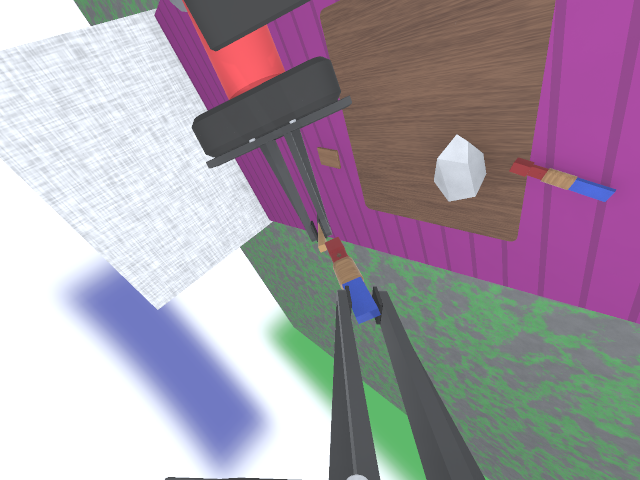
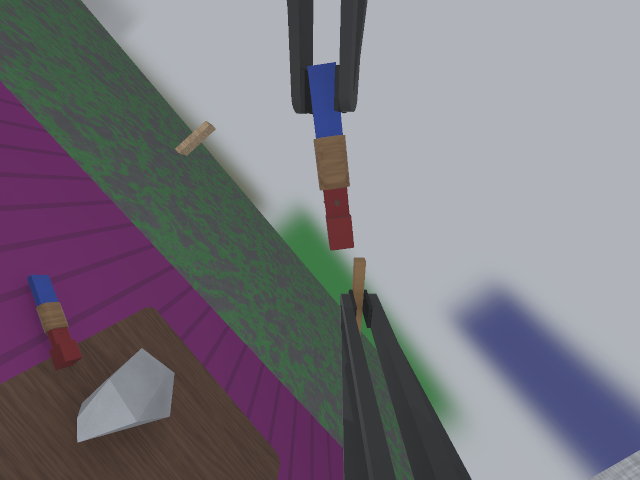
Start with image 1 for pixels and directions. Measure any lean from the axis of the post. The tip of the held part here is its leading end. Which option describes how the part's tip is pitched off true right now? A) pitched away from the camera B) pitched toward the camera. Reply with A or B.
B
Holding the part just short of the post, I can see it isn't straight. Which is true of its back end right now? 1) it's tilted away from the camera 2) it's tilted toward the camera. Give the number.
1
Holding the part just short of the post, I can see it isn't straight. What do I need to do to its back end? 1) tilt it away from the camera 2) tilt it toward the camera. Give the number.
2
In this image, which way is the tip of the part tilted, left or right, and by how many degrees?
Left, 9 degrees
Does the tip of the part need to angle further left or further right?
Further right
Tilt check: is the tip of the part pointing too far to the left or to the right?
left
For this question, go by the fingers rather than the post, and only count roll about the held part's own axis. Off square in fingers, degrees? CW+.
-24°
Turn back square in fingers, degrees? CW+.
+24°
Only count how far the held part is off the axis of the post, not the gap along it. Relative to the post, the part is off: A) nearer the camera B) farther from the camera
A
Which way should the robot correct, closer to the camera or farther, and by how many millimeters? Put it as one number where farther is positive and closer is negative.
+6.1 mm
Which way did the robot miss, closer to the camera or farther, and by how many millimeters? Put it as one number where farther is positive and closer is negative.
-6.1 mm
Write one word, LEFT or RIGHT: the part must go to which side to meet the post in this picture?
LEFT
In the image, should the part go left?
Yes
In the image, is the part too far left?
No
